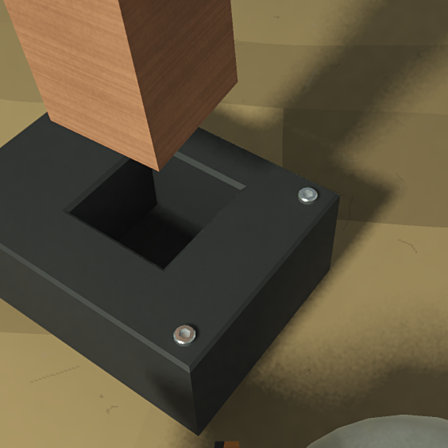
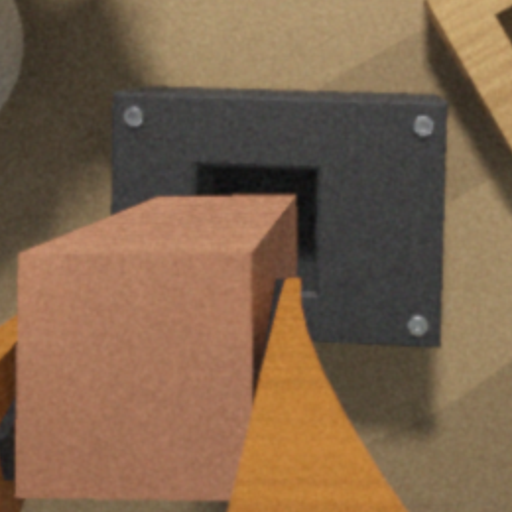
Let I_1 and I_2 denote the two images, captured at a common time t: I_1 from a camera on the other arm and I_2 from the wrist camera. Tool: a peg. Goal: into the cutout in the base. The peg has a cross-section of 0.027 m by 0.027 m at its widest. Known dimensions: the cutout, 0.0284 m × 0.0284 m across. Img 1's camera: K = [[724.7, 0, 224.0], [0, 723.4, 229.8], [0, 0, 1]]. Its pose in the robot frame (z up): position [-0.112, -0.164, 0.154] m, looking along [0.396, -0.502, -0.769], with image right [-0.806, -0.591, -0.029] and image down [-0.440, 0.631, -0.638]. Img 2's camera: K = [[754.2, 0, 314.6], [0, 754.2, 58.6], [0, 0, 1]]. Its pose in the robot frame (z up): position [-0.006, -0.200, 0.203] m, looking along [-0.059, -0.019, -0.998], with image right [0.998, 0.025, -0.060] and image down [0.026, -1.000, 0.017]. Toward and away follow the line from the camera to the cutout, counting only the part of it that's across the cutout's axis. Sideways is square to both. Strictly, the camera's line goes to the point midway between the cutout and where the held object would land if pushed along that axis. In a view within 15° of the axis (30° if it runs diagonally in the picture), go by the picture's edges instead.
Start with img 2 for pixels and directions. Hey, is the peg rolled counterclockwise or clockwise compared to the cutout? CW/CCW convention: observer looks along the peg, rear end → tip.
counterclockwise

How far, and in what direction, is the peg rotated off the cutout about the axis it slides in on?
3 degrees counterclockwise

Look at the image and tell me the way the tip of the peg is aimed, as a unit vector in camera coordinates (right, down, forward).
[0.06, 0.07, 1.00]

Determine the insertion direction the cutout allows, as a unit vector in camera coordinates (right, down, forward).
[0.06, -0.02, 1.00]

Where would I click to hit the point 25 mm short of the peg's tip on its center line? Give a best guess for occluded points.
[199, 298]

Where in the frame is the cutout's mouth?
[254, 229]

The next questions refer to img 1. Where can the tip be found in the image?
[144, 101]

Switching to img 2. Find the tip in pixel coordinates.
[226, 267]

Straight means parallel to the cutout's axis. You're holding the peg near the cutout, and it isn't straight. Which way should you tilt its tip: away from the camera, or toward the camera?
toward

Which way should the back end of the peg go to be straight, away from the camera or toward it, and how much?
Away from the camera, 5 degrees.

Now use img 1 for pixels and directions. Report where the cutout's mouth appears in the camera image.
[154, 198]

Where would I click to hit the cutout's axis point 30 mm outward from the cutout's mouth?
[139, 97]

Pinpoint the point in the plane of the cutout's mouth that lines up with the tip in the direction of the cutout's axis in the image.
[159, 200]

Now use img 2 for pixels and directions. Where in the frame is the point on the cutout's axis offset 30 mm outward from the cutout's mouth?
[233, 267]

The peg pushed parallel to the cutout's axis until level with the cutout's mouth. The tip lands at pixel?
[249, 229]

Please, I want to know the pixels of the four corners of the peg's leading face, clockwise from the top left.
[157, 197], [295, 195], [297, 339], [157, 338]

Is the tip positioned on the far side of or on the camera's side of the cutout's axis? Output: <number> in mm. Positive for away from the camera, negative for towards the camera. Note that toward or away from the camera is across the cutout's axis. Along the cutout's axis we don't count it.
1

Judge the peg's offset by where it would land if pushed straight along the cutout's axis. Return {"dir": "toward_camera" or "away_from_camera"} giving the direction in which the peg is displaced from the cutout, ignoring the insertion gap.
{"dir": "away_from_camera"}

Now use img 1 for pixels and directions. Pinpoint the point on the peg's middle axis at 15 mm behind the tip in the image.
[131, 41]
